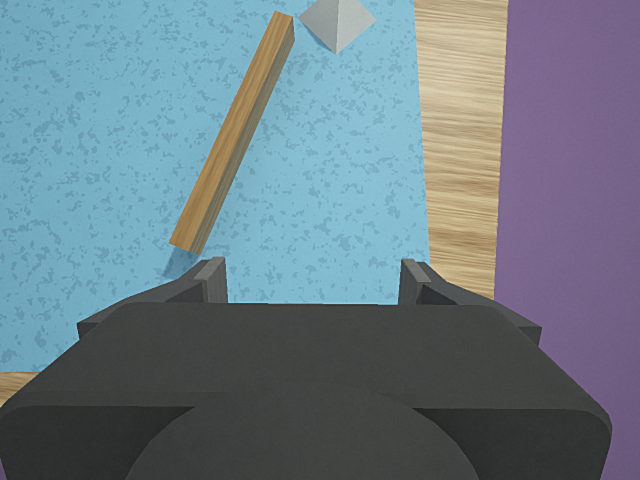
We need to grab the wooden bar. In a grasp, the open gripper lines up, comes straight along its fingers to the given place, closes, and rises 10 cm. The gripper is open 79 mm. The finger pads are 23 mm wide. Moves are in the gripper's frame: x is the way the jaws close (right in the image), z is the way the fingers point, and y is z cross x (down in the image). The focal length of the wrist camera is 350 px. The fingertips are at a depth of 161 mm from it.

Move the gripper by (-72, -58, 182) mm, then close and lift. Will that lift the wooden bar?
Yes

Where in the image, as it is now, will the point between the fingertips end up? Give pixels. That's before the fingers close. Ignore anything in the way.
(237, 145)

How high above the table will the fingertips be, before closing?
18 mm

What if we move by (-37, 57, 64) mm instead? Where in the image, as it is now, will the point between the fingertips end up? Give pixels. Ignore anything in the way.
(259, 323)

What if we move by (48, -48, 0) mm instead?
(428, 180)

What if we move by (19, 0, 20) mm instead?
(351, 269)

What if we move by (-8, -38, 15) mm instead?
(296, 197)

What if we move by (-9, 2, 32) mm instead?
(296, 265)

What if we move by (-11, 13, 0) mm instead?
(290, 310)

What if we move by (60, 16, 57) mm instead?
(409, 273)

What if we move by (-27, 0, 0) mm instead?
(253, 283)
